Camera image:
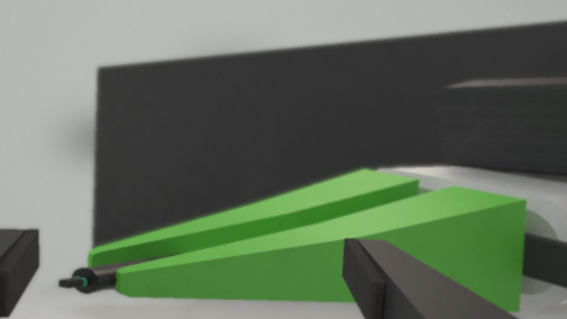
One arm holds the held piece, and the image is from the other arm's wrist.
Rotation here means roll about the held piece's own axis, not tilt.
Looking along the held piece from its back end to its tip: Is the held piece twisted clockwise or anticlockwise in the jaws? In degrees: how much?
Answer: 11.1° clockwise
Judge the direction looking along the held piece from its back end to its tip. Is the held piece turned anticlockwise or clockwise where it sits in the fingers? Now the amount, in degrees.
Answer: 11.1° clockwise
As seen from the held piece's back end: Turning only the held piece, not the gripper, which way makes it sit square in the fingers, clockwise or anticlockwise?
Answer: Anticlockwise
